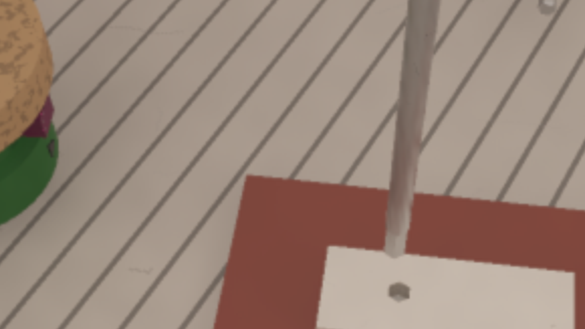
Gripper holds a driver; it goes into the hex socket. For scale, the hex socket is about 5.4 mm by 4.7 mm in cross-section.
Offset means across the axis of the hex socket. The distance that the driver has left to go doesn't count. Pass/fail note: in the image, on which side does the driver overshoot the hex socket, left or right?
Left
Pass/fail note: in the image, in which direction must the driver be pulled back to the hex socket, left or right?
Right
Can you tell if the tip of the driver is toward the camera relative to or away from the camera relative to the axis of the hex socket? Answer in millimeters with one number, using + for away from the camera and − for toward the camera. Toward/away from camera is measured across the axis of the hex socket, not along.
3.9
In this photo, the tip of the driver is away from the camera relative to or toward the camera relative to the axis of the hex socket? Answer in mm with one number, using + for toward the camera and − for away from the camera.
-3.9
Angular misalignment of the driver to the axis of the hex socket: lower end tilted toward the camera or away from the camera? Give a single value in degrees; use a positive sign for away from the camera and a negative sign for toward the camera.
2
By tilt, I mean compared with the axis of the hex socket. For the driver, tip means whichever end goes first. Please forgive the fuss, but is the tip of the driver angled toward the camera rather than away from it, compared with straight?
No
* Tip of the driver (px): (394, 249)
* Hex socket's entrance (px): (399, 291)
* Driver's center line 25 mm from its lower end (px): (402, 184)
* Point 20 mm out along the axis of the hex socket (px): (405, 242)
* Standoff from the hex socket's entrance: 10.6 mm
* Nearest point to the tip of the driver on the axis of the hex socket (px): (402, 266)
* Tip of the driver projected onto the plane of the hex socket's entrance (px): (391, 275)
